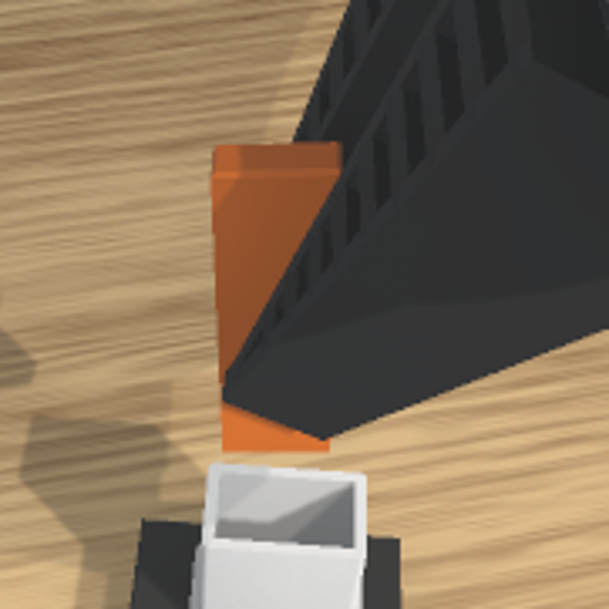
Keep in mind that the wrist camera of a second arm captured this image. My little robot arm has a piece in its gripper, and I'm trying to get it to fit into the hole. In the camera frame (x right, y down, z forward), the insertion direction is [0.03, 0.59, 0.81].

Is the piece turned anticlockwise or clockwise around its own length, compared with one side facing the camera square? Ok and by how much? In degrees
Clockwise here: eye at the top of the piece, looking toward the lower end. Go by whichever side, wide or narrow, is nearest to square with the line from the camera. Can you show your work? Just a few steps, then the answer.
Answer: Across its lower end, its midline runs from [227, 438] to [325, 438]
Square to the camera, that would run from [227, 439] to [325, 438]
So it's rolled about 1° clockwise
So: Clockwise, 1 deg
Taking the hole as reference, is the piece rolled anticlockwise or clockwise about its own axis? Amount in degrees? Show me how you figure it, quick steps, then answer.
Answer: Across its lower end, its midline runs from [227, 438] to [325, 438]
Matched to the hole, that would run from [227, 437] to [325, 439]
So it's rolled about 2° anticlockwise
So: Anticlockwise, 2 deg
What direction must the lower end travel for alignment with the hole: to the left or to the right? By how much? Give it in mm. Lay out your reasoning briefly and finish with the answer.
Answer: Lower end at [276, 438], hole at [285, 509]
Gap along the axis ≈ 18.2 mm
Pushed straight in, it lands at [269, 508]
Its miss has a component of 16.3 px to the left
Scale that way ≈ 5.9 px/mm
Offset = 16.3 / 5.9 = 2.8 mm
So: Right, 2.8 mm
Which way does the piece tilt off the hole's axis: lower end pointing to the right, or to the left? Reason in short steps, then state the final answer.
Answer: Lower end at [276, 438]
30 mm back along its center line: [276, 282]
If it were straight, that would be at [290, 296]
The difference has a component of 15.8 px to the left
At about 7.18 px/mm, that's 15.8 / 7.18 = 2.2 mm
Its top leans asin(2.2 / 30) = 4° that way, so its lower end points to the right
So: Right
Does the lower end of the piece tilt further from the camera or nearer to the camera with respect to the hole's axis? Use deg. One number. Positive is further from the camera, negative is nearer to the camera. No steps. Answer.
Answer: -5
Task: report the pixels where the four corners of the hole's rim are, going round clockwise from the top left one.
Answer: [220, 472], [355, 481], [354, 548], [213, 537]
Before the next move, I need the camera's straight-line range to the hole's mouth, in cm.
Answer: 21.0 cm
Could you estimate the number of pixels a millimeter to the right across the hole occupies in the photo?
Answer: 5.9
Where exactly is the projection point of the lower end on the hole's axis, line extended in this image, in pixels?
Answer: [293, 439]
